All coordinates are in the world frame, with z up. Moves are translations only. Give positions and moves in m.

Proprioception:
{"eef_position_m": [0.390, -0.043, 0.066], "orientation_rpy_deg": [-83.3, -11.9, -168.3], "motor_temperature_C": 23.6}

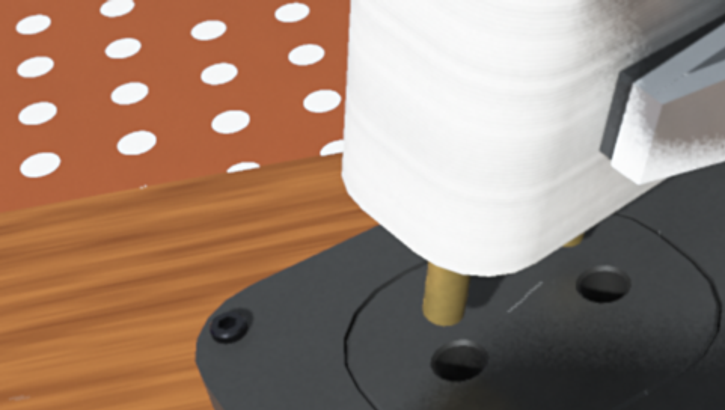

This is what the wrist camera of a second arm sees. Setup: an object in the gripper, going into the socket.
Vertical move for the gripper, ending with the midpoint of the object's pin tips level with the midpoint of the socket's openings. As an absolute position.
[0.390, -0.043, 0.062]

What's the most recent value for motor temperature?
23.6 C
